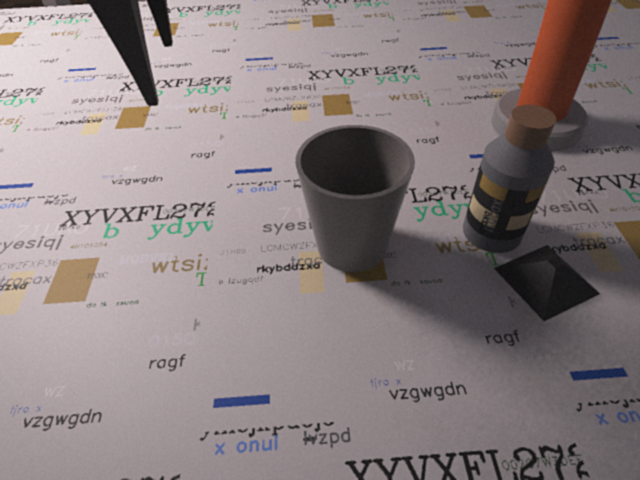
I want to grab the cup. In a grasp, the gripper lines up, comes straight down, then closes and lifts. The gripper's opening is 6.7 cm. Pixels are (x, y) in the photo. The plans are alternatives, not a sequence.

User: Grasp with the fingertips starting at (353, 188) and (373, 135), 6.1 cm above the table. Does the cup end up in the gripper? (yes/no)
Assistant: yes

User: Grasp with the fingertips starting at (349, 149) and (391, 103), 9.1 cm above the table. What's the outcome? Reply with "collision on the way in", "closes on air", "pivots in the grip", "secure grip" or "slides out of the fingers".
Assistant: closes on air

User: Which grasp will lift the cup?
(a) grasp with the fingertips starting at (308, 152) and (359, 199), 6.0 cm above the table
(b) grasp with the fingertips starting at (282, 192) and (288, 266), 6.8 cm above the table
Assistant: (a)
